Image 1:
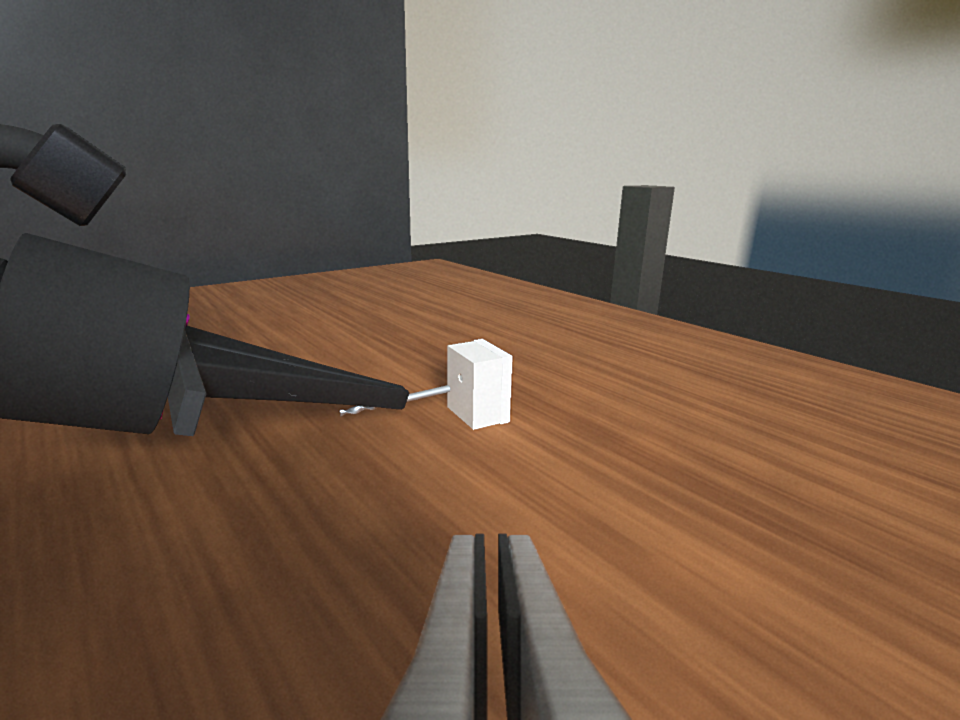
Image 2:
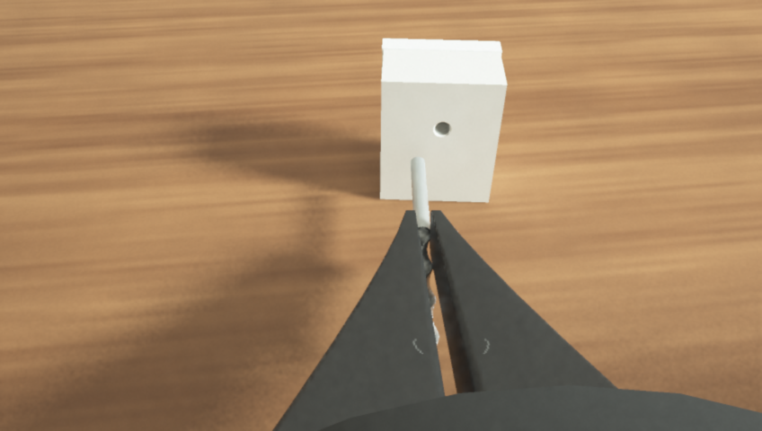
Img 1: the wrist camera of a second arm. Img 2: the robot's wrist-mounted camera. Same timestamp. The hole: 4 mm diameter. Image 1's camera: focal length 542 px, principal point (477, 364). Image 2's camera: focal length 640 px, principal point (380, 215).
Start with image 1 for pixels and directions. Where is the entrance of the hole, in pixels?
(460, 377)
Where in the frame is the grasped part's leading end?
(449, 388)
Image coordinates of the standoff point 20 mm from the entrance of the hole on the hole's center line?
(425, 384)
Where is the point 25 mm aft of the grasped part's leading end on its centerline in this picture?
(406, 398)
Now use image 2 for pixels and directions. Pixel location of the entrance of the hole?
(442, 129)
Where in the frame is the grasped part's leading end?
(417, 161)
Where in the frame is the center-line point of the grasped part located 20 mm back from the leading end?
(421, 212)
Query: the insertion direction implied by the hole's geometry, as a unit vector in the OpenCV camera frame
[0.04, -0.66, 0.75]
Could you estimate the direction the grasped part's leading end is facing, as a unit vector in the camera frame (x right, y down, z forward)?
[0.00, -0.67, 0.74]
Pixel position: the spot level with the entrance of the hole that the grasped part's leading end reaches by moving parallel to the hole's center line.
(417, 153)
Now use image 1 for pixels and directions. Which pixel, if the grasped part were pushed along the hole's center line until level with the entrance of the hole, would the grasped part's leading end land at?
(455, 387)
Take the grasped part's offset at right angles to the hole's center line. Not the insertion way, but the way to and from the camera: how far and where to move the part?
8.7 mm closer to the camera
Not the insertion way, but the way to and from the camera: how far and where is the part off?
8.7 mm too far from the camera
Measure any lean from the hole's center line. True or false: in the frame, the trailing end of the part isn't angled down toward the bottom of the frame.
False
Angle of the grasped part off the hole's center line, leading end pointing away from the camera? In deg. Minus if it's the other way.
1.7
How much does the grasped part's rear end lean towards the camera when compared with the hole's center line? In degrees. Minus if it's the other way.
1.7
